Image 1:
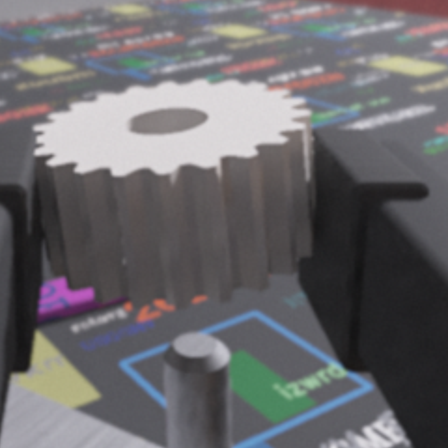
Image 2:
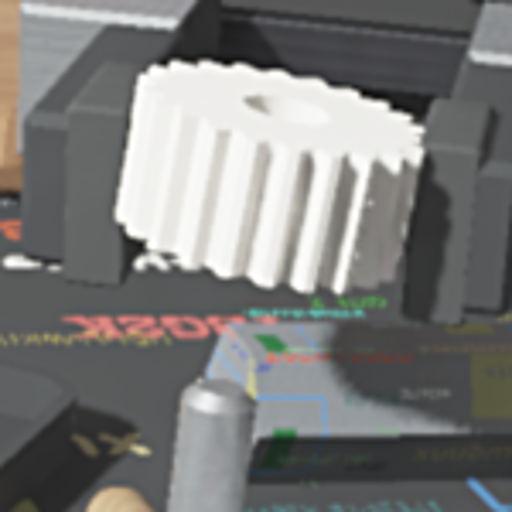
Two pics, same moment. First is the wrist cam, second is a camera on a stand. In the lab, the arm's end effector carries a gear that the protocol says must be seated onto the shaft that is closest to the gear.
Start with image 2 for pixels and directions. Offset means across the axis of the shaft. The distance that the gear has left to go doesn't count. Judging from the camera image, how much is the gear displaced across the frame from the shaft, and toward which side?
2.2 mm toward the right
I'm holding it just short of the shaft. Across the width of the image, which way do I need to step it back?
To the left.
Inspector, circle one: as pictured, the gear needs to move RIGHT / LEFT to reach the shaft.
Left
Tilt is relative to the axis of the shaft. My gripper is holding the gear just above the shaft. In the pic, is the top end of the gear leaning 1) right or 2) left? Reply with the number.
1
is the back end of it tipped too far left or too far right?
right
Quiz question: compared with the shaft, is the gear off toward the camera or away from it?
Away from it
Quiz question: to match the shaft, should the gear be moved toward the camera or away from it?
Toward it
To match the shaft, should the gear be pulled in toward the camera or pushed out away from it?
Pulled in
